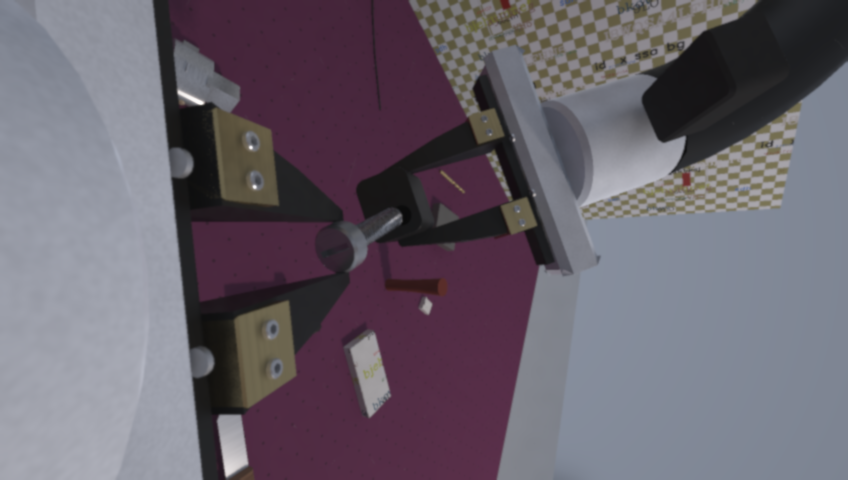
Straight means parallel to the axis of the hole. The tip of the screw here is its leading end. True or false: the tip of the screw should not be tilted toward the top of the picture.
True

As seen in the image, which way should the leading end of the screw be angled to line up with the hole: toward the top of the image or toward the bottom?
bottom

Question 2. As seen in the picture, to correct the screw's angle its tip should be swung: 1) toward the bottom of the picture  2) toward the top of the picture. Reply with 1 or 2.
1

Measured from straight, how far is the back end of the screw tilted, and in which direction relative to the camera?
7.0°, away from the camera

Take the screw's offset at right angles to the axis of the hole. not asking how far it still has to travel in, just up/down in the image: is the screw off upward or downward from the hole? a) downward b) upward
a

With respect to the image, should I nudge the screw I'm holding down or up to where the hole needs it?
up

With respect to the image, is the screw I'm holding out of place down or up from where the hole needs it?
down
